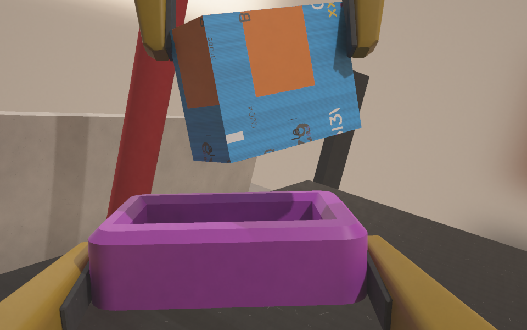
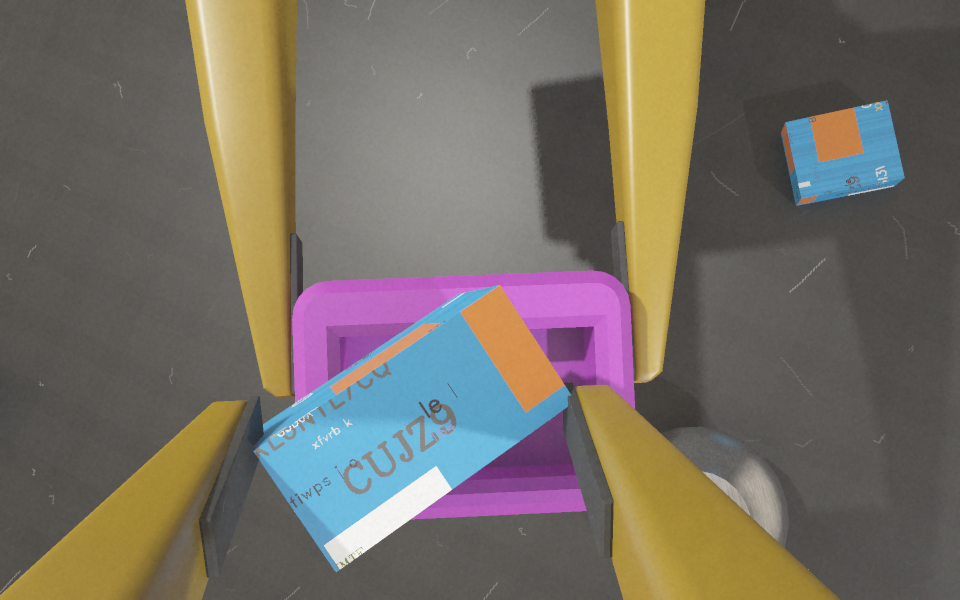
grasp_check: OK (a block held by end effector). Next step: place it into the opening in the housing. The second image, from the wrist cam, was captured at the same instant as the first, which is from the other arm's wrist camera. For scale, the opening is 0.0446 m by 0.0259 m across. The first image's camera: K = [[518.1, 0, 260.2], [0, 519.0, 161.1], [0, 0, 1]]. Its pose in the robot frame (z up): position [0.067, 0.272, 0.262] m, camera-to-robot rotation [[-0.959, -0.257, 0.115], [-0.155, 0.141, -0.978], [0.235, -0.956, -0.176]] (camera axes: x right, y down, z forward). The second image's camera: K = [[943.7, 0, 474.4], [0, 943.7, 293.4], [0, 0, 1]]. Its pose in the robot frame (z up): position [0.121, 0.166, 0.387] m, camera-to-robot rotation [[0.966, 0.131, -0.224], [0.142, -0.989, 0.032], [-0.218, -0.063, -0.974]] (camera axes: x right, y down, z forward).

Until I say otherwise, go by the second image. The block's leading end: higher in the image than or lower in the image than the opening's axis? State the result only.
Higher

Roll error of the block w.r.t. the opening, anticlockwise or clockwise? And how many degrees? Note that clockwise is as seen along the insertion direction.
Anticlockwise, 31°

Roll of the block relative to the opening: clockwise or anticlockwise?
Anticlockwise

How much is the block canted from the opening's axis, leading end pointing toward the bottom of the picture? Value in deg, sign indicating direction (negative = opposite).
1

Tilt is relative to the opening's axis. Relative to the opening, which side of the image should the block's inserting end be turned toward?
Right

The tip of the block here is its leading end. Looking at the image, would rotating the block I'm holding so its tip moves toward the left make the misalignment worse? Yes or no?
Yes

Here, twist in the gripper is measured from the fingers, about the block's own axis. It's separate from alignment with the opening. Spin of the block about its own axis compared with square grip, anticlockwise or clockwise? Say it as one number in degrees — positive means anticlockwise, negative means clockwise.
31
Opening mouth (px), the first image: (227,206)
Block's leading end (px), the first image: (278,143)
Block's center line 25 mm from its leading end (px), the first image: (259,37)
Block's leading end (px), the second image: (393,406)
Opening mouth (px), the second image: (470,406)
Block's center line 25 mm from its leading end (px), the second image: (414,421)
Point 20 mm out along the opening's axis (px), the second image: (474,418)
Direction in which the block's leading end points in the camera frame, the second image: [-0.20, 0.04, 0.98]
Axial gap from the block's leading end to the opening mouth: 15 mm
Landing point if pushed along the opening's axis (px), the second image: (397,398)
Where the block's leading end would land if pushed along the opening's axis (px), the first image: (279,206)

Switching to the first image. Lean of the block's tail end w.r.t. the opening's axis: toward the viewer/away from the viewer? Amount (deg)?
0°

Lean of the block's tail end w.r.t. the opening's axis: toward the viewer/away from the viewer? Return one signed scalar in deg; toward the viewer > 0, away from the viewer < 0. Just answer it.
0

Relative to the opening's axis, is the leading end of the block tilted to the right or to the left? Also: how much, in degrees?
Right, 9°

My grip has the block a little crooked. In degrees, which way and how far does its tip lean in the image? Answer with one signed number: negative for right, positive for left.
-9°
